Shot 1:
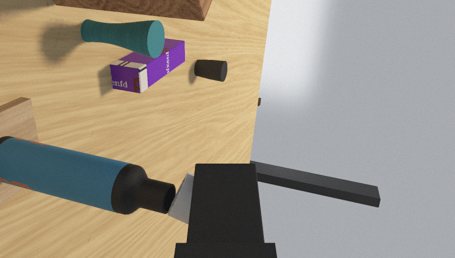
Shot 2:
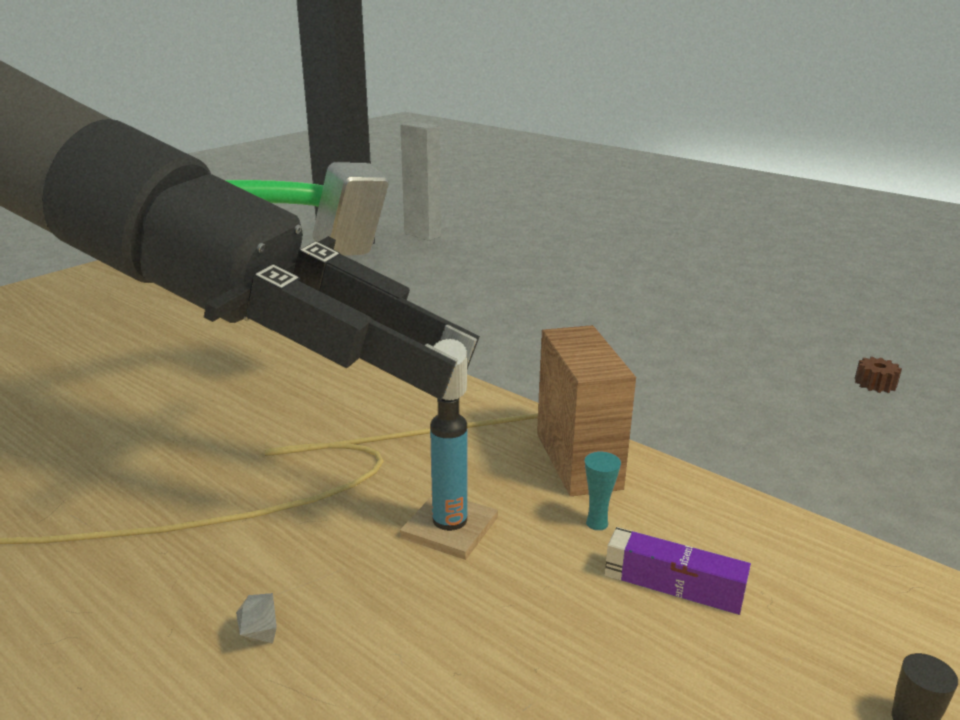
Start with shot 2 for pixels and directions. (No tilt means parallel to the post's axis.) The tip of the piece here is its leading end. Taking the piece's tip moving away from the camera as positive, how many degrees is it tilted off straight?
26°
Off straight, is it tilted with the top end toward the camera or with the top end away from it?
Top toward
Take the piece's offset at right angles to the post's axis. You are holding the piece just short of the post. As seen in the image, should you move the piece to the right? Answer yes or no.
No
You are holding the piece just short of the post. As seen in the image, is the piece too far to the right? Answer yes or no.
Yes
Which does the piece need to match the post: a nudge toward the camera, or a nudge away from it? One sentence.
It needs a nudge toward the camera.
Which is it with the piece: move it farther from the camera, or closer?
Move it closer to the camera, 4.4 mm.
